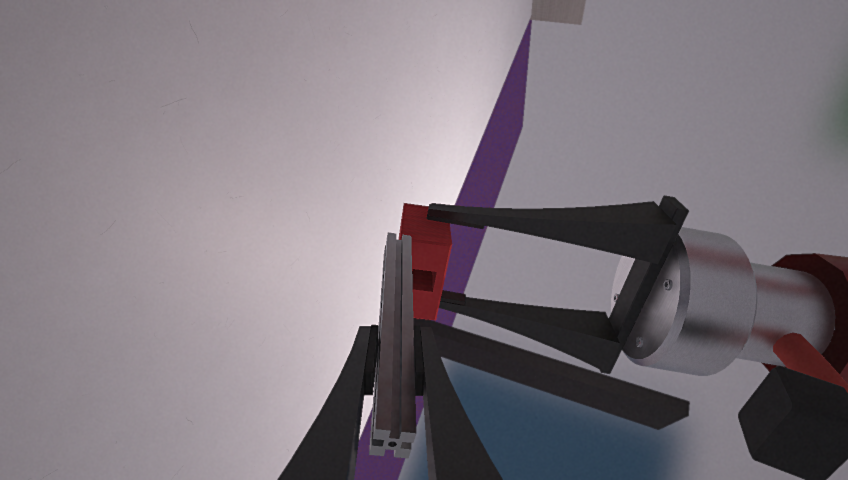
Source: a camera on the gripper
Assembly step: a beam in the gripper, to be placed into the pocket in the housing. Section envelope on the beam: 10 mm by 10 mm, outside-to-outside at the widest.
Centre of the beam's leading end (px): (397, 244)
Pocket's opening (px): (422, 280)
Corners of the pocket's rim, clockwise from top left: (412, 268), (436, 272), (432, 291), (409, 288)
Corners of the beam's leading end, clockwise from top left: (387, 232), (411, 235), (406, 255), (383, 251)
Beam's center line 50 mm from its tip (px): (395, 322)
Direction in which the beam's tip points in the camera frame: [-0.04, -0.51, 0.86]
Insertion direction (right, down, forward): [-0.01, -0.48, 0.88]
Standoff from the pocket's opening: 2.4 mm
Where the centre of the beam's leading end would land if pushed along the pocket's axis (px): (397, 241)
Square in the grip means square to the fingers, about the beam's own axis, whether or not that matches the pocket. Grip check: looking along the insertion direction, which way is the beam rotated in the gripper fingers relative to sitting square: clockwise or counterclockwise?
Clockwise
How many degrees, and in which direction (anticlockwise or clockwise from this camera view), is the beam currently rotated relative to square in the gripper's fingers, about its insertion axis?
9°, clockwise
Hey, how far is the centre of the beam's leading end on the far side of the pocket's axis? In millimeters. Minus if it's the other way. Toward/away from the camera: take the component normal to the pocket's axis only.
-19.8
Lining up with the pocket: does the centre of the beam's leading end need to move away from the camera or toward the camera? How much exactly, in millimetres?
Away, 19.8 mm
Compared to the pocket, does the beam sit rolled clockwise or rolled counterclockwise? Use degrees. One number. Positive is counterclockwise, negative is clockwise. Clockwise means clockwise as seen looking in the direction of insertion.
-3
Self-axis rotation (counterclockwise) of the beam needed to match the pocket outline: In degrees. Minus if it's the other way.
3
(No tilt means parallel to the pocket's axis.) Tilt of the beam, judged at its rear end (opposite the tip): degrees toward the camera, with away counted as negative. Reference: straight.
-2°
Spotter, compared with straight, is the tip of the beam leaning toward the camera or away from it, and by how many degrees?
Toward the camera, 2°
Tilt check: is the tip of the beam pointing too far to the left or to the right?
left
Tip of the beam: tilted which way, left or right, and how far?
2° to the left
